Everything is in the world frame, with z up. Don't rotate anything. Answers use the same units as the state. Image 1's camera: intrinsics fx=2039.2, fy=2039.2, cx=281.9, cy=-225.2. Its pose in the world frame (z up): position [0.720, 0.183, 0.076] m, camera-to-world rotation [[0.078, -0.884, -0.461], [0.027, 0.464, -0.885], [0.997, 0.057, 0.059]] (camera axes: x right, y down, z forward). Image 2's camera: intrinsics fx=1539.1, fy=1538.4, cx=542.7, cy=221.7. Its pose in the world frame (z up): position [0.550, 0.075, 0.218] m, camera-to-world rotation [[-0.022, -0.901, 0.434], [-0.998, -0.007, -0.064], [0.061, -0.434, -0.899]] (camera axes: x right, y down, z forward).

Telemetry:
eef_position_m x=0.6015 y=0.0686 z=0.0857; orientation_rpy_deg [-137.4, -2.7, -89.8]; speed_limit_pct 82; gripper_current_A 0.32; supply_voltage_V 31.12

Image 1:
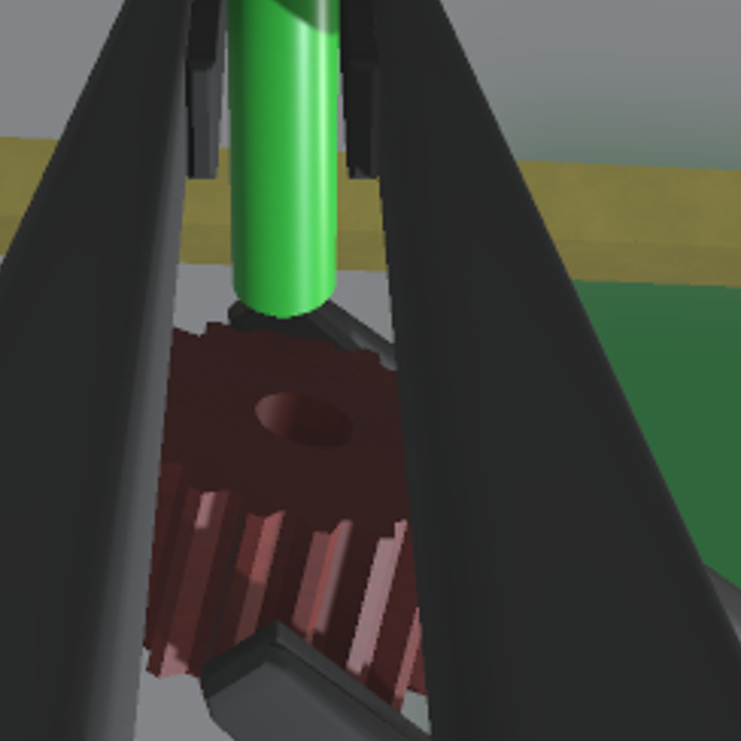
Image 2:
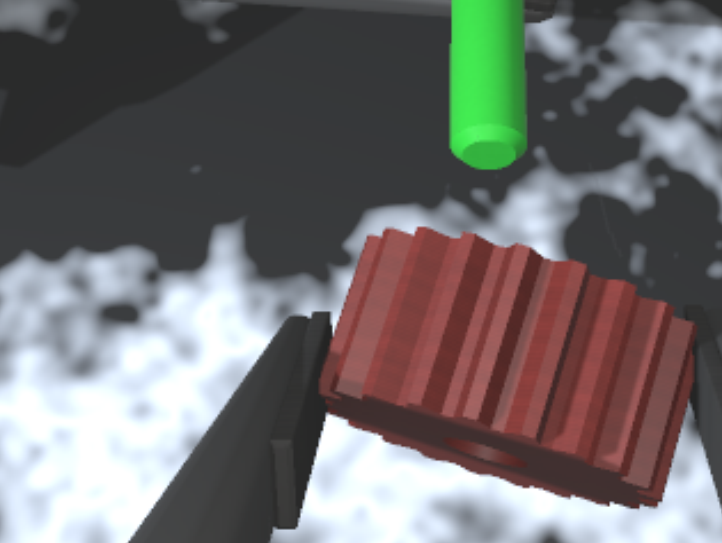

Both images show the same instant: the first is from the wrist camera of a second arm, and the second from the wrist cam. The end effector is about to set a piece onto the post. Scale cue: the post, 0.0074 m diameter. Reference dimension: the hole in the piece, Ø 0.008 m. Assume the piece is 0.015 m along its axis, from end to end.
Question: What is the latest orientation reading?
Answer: [-137.4, -2.7, -89.8]
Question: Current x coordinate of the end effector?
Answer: 0.6015 m
